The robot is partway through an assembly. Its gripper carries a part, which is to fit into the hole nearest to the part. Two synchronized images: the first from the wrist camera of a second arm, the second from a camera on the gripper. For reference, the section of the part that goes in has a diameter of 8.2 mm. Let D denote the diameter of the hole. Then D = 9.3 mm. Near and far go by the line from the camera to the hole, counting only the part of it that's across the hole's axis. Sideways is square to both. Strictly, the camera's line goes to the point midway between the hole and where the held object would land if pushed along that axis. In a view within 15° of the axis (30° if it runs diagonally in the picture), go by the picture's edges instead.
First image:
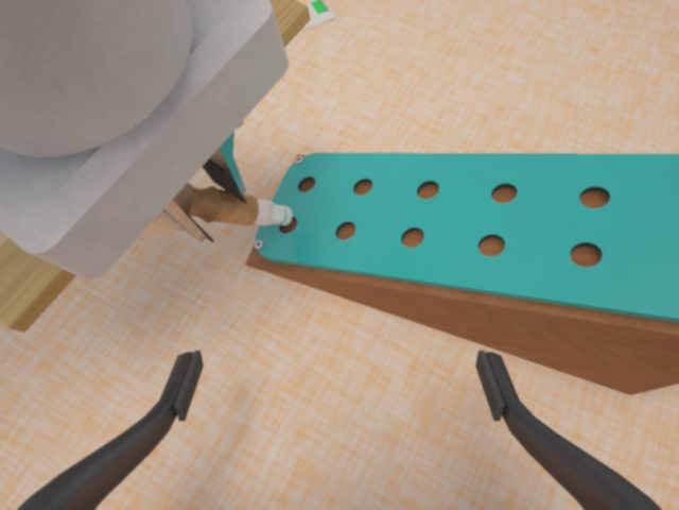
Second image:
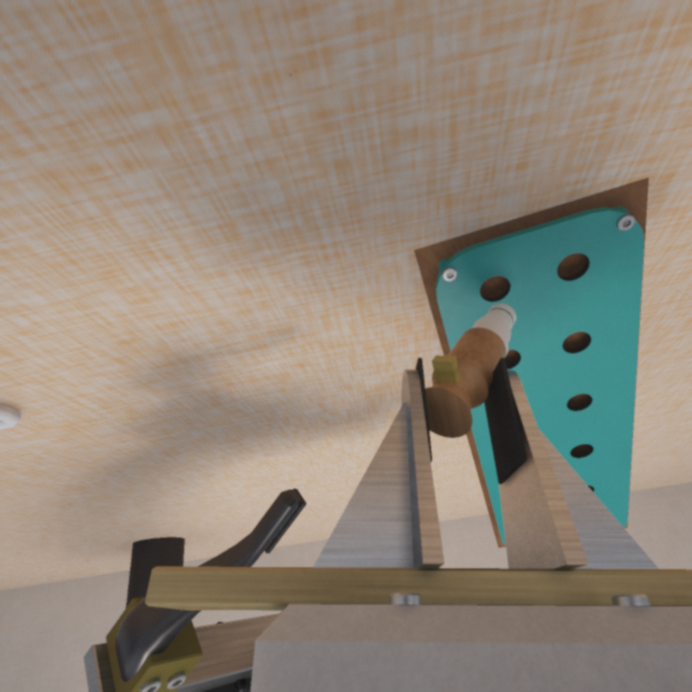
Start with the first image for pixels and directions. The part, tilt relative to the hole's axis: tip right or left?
Right
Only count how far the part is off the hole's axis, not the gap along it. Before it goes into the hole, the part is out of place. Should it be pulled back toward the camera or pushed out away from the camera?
Pushed out
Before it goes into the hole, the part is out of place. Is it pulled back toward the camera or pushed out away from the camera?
Pulled back
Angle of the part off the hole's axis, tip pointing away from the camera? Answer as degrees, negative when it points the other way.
6.0
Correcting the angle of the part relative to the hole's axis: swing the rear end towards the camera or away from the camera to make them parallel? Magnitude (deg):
Away, 6.0°
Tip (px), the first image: (286, 216)
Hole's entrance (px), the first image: (288, 224)
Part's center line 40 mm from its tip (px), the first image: (204, 203)
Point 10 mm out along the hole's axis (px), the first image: (277, 212)
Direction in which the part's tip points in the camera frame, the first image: [0.67, 0.05, 0.74]
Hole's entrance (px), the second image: (495, 289)
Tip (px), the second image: (502, 315)
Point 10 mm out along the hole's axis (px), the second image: (503, 307)
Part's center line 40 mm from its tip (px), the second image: (455, 390)
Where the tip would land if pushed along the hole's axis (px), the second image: (495, 300)
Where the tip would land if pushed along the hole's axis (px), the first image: (295, 226)
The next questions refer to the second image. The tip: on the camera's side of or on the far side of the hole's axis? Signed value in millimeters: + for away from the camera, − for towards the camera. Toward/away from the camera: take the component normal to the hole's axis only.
3.8
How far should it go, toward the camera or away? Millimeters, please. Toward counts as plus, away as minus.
+3.8 mm
